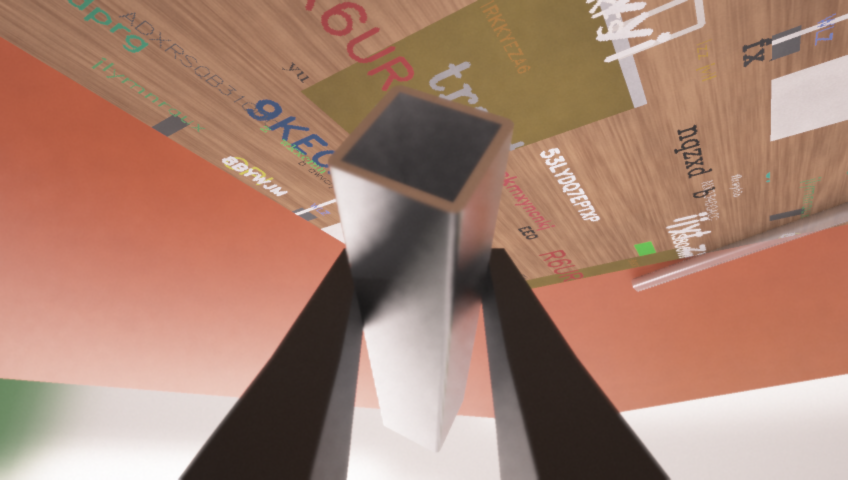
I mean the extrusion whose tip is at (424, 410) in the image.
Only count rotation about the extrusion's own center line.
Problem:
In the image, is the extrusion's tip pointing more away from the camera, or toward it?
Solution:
away

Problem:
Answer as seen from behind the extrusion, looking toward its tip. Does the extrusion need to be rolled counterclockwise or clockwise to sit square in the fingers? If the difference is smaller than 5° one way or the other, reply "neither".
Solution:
counterclockwise
